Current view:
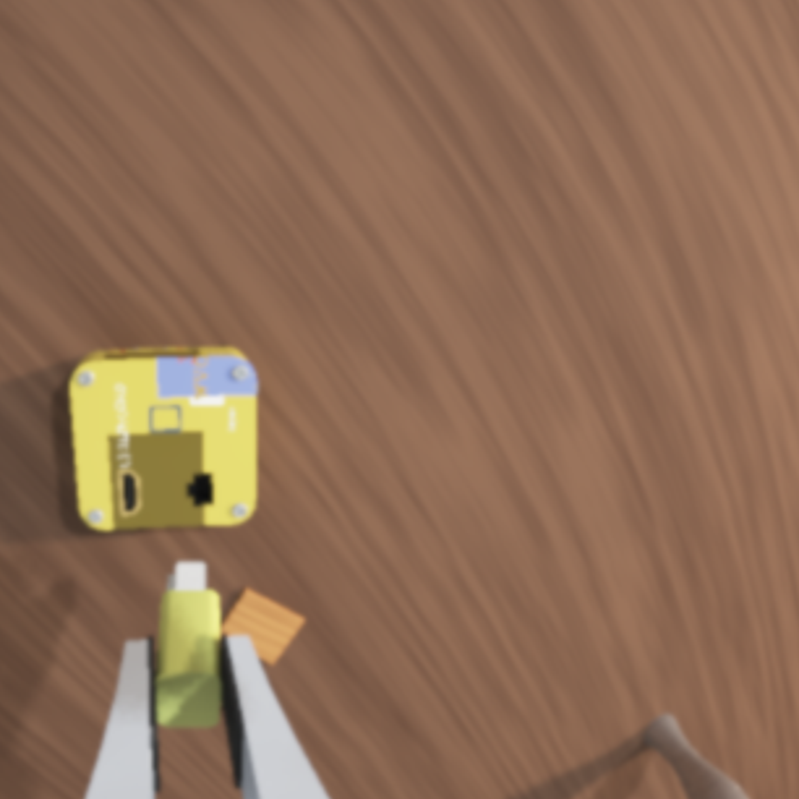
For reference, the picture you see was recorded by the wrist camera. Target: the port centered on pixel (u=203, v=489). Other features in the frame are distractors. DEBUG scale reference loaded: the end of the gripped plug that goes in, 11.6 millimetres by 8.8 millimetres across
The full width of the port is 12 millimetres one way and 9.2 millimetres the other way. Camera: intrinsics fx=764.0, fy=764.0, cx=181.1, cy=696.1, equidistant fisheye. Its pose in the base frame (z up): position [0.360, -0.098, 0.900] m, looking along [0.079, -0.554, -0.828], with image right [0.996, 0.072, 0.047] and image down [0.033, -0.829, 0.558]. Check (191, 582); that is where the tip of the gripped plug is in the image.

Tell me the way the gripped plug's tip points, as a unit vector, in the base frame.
[0.06, 0.07, -1.00]

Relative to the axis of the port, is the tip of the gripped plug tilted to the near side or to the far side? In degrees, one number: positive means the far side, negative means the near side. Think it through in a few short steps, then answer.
Tip at (191, 582)
30 mm back along its center line: (189, 651)
If it were straight, that would be at (199, 643)
The difference has a component of 6.8 px to the far side
At about 4.04 px/mm, that's 6.8 / 4.04 = 1.7 mm
Its rear end leans asin(1.7 / 30) = 3° that way, so its tip points to the near side
So: -3

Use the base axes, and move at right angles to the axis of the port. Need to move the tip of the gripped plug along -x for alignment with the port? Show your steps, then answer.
Move right ≈ 8.4 mm, along [0.97, 0.25, 0.00]
Move to the far side ≈ 4.7 mm, along [0.25, -0.97, 0.00]
x: 8.4 × 0.97 + 4.7 × 0.25 = 9.3 mm
So: No

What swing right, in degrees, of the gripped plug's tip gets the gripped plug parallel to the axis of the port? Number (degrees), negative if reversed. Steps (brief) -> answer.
Tip at (191, 582)
30 mm back along its center line: (189, 651)
If it were straight, that would be at (199, 643)
The difference has a component of 11.3 px left
At about 4.69 px/mm, that's 11.3 / 4.69 = 2.4 mm
Its rear end leans asin(2.4 / 30) = 5° that way, so its tip points right
So: -5

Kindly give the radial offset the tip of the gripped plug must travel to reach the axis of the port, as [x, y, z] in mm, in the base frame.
[9.3, -2.4, 0.0]

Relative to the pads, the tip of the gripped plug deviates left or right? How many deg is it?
Right, 4 degrees

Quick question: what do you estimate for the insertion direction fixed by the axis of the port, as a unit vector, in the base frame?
[0.00, 0.00, -1.00]

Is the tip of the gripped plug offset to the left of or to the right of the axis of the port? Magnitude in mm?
Left, 8.4 mm

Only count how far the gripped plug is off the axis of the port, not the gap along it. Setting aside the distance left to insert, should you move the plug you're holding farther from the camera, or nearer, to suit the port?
Farther

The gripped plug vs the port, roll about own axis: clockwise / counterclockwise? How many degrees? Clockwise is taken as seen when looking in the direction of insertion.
0 degrees
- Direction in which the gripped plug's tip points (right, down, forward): [0.02, -0.61, 0.79]
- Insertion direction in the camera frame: [-0.05, -0.56, 0.83]
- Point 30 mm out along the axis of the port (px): (210, 520)
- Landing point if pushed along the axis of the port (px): (177, 481)
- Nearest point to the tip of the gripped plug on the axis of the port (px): (227, 593)
